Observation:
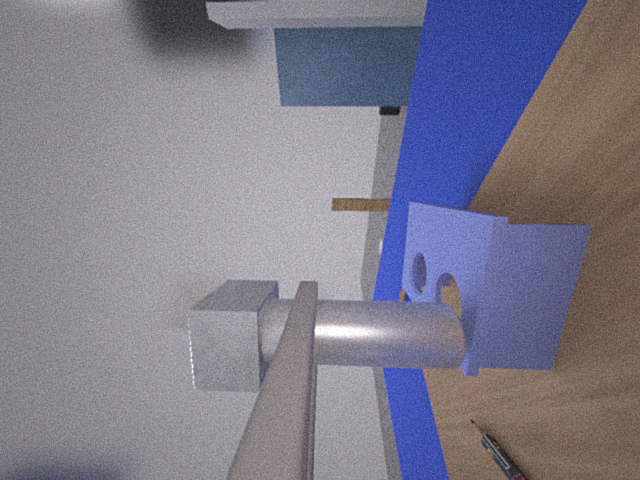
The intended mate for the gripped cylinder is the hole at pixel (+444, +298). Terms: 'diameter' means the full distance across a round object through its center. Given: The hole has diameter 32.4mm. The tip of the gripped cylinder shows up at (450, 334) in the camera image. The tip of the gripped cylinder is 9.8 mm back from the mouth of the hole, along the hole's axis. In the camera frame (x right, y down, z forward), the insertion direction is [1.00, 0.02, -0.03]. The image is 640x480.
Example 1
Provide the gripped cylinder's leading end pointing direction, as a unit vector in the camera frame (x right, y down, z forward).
[1.00, 0.02, -0.03]
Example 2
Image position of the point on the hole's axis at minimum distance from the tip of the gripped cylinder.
(428, 298)
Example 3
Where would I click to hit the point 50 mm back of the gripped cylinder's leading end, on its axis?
(351, 331)
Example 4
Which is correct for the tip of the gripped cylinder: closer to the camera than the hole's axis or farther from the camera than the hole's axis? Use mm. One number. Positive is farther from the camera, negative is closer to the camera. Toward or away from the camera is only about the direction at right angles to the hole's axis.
-21
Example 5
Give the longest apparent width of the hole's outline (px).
55 px
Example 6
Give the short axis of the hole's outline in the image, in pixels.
26 px
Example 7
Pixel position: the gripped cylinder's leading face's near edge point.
(465, 337)
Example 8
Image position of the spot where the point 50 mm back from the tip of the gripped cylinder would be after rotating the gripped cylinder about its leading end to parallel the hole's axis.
(351, 331)
